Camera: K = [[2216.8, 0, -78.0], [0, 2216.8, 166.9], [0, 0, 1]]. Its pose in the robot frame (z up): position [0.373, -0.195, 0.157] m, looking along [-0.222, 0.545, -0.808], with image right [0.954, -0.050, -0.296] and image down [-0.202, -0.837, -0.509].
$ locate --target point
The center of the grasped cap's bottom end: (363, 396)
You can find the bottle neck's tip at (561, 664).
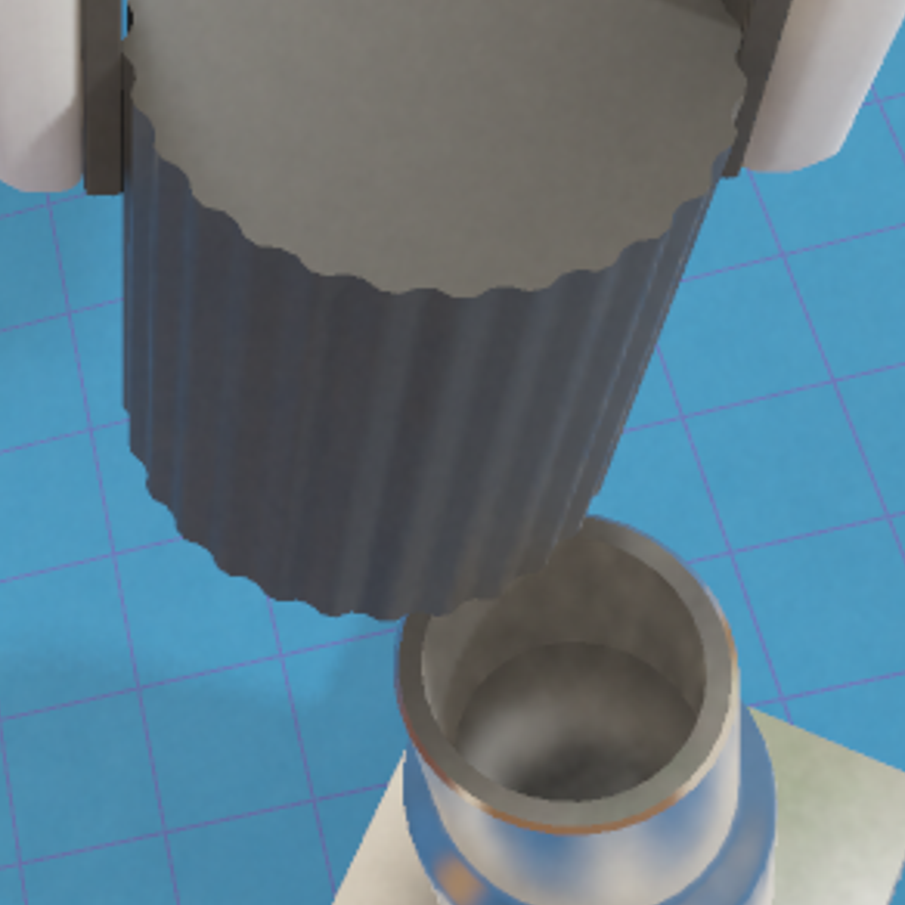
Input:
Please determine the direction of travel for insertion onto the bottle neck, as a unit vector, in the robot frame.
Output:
[0.00, 0.00, -1.00]
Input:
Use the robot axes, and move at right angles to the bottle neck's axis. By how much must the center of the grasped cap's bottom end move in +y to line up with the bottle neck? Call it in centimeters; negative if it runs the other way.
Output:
-1.09
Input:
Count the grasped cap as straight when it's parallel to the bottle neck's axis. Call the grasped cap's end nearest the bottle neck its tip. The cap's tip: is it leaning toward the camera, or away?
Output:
toward
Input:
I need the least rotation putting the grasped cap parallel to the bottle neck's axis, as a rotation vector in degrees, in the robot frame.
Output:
[3, -13, 0]
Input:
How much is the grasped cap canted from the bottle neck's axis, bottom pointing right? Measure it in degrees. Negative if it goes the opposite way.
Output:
-13.3
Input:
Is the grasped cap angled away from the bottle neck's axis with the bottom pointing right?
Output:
no
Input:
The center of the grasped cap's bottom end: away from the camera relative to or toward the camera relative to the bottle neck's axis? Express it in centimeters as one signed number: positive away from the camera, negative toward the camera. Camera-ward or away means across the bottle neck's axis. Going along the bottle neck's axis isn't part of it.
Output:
1.12
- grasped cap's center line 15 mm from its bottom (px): (396, 219)
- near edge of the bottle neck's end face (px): (607, 830)
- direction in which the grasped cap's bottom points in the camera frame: [0.07, 0.58, 0.81]
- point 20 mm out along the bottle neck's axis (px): (530, 501)
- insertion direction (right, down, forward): [0.30, 0.51, 0.81]
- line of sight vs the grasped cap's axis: 30.1 degrees
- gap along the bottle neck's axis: 0.98 cm
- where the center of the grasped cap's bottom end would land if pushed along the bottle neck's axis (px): (389, 478)
